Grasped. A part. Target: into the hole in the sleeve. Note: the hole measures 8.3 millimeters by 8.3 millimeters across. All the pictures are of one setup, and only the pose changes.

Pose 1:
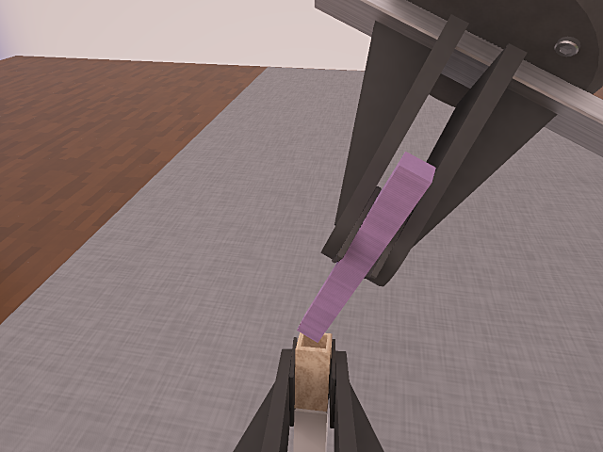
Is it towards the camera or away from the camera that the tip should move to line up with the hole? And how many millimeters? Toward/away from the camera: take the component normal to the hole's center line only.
away, 10 mm

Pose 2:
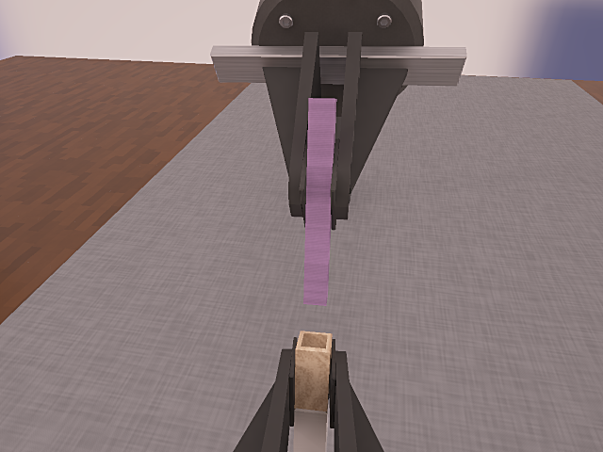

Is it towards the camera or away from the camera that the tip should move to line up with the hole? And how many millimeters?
0 mm

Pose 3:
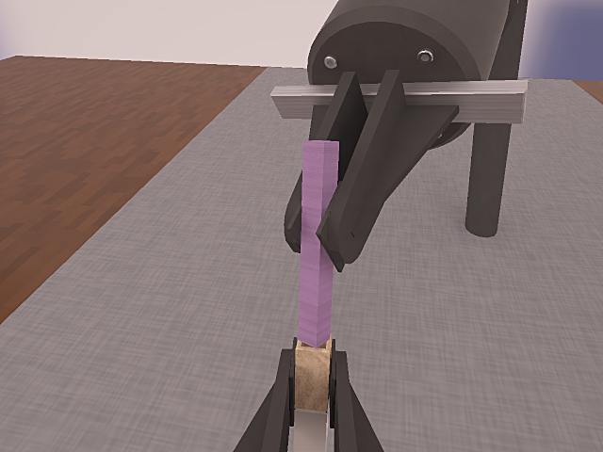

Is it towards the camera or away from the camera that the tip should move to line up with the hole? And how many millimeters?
away, 5 mm

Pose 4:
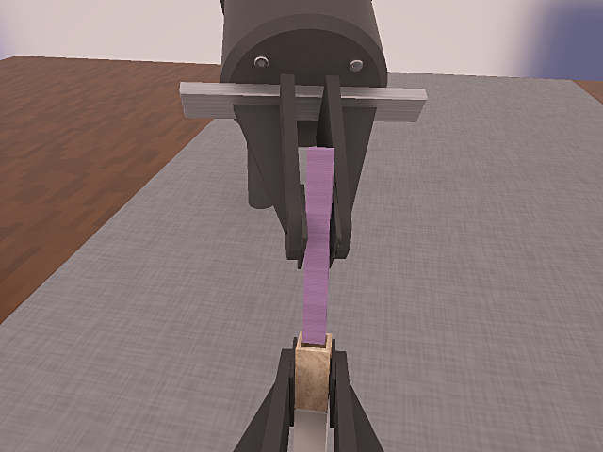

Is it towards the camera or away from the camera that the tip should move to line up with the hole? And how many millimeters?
0 mm

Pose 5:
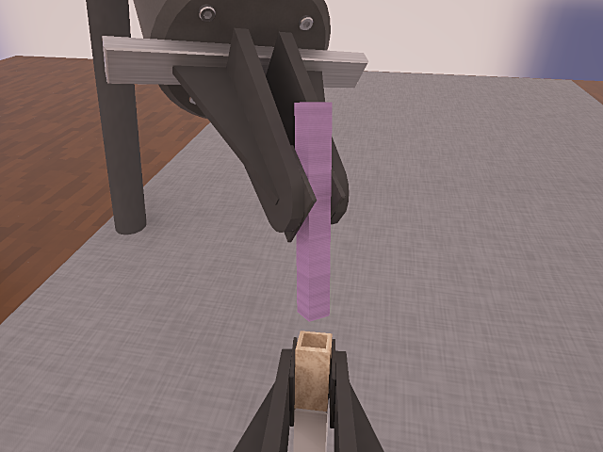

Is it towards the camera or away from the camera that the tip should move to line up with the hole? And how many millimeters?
away, 7 mm
